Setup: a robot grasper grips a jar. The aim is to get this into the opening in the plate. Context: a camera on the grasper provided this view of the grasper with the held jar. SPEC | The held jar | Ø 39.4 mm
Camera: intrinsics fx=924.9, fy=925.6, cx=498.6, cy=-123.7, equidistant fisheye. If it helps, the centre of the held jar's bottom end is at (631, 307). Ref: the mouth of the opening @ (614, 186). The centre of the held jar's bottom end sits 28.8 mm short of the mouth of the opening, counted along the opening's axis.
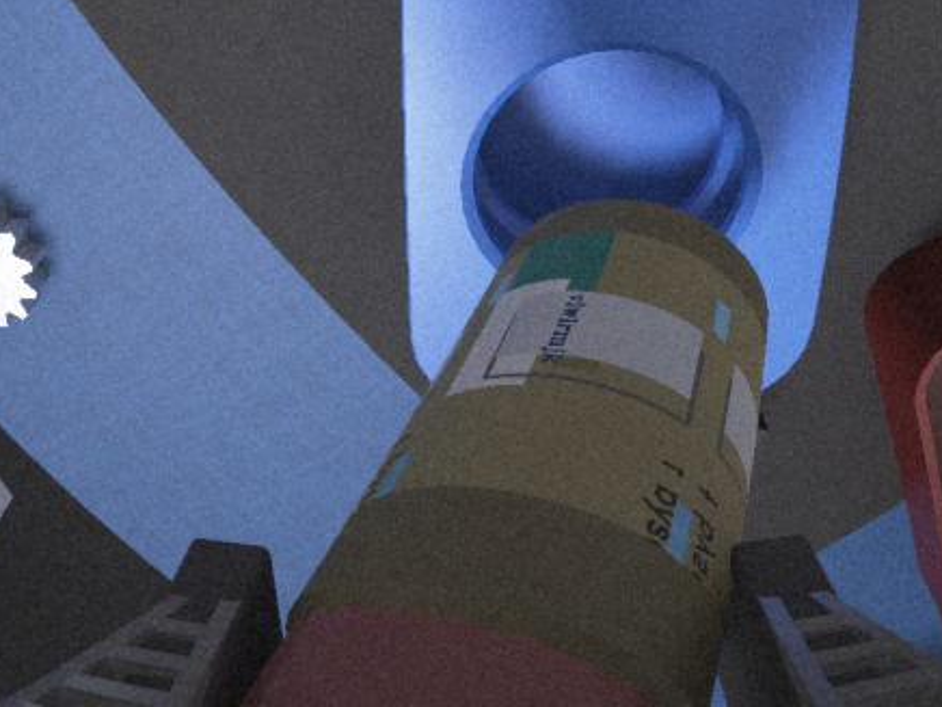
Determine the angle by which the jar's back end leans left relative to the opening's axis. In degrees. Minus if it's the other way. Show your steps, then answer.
Leading end at (631, 307)
50 mm back along its center line: (535, 578)
If it were straight, that would be at (690, 569)
The difference has a component of 154.4 px left
At about 10.06 px/mm, that's 154.4 / 10.06 = 15.3 mm
Its back end leans asin(15.3 / 50) = 18° that way, so its leading end points right
So: +18
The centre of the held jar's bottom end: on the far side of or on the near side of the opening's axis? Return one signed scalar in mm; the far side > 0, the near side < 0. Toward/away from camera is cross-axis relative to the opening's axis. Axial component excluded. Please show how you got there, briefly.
Leading end at (631, 307), opening at (614, 186)
Gap along the axis ≈ 28.8 mm
Pushed straight in, it lands at (610, 214)
Its miss has a component of 26.7 px to the far side
Scale that way ≈ 5.08 px/mm
Offset = 26.7 / 5.08 = 5.3 mm
So: +5.3
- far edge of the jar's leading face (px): (652, 396)
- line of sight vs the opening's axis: 28°
